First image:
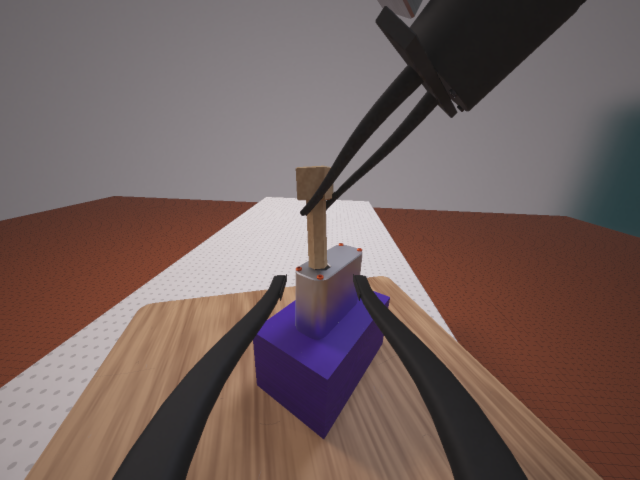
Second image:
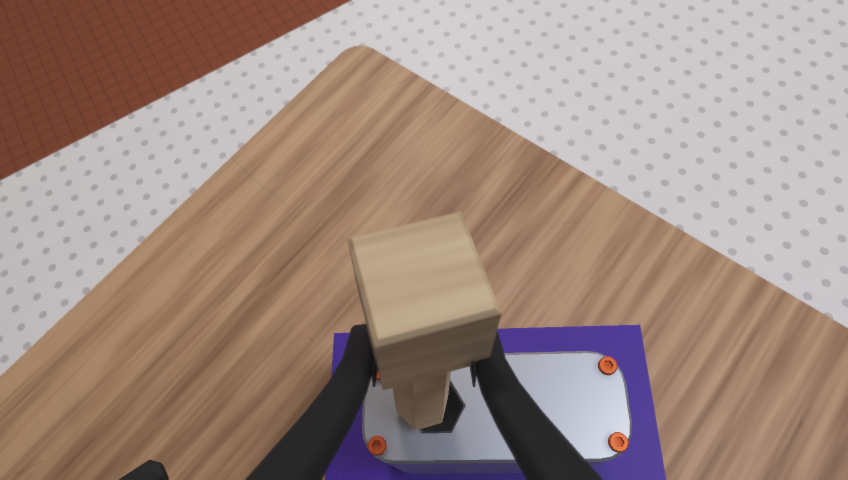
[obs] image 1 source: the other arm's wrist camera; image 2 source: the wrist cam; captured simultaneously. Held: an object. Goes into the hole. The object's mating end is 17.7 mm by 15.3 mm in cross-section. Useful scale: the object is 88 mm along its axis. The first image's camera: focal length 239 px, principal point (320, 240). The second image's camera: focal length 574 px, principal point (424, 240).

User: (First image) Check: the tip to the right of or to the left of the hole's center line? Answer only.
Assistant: Left
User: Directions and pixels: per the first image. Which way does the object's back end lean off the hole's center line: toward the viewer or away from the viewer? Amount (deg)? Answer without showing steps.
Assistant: Away, 8°
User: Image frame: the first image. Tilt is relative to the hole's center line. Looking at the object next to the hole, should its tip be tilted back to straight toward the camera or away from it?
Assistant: Its tip should be tilted back away from the camera.
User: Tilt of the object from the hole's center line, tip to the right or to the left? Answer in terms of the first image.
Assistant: Right
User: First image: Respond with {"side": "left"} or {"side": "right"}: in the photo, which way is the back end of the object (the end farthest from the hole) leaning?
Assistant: {"side": "left"}
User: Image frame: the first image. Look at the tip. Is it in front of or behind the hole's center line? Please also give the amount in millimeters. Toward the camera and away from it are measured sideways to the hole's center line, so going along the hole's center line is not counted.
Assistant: In front, 3.3 mm
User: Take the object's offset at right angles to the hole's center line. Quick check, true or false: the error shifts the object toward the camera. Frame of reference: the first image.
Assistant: True
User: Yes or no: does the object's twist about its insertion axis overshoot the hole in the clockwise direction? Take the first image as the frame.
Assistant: No
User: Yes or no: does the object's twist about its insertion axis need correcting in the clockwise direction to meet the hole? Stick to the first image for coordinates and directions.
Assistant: Yes
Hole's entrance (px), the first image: (321, 265)
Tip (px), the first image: (318, 266)
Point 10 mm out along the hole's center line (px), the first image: (321, 256)
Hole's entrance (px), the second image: (435, 406)
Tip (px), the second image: (422, 403)
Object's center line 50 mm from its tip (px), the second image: (421, 346)
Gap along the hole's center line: 1.4 mm
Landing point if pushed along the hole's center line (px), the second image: (422, 404)
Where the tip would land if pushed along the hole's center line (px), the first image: (318, 267)
